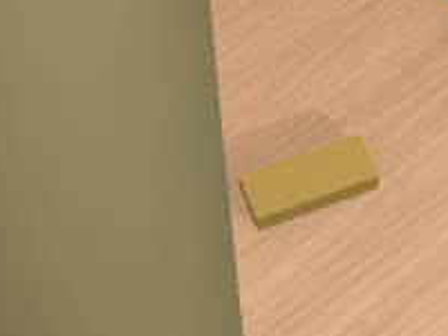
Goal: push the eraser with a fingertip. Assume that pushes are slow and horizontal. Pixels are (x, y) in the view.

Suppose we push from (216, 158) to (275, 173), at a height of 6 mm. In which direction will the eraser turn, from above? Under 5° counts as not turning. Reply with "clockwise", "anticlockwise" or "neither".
anticlockwise
